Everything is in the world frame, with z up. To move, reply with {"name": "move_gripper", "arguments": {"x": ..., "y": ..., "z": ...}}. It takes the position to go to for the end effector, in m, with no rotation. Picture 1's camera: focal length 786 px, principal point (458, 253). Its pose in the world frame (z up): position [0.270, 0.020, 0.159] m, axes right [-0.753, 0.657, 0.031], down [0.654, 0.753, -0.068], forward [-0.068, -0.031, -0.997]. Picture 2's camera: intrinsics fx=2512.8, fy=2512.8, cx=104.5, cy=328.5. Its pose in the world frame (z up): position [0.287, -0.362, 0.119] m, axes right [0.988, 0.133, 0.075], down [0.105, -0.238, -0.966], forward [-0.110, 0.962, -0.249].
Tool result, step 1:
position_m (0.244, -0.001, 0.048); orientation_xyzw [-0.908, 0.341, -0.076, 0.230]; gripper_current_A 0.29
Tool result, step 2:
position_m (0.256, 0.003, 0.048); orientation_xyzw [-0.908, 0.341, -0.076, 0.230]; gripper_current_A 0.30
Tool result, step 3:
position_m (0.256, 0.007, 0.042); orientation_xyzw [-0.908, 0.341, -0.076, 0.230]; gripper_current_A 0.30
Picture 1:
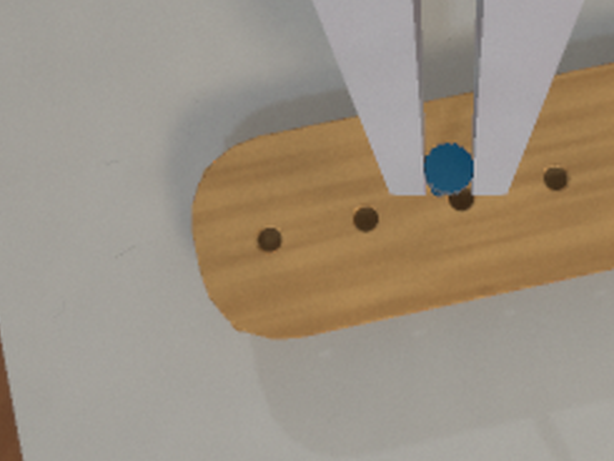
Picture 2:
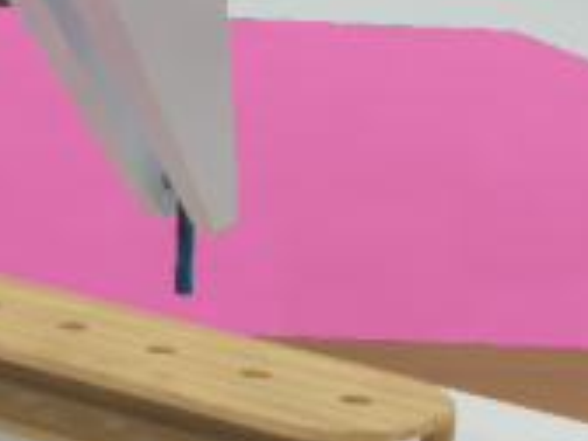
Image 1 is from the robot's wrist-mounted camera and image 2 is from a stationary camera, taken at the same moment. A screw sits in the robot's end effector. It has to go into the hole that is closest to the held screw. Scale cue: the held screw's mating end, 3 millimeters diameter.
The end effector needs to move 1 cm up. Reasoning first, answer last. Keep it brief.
Now at (0.256, 0.007, 0.042)
Move by (0.000, 0.000, 0.010)
x: 0.256 + 0.000 = 0.256
y: 0.007 + 0.000 = 0.007
z: 0.042 + 0.010 = 0.052
Answer: {"name": "move_gripper", "arguments": {"x": 0.256, "y": 0.007, "z": 0.052}}

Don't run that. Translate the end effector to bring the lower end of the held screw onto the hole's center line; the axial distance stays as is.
{"name": "move_gripper", "arguments": {"x": 0.253, "y": 0.010, "z": 0.042}}

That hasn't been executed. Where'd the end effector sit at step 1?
(0.244, -0.001, 0.048)
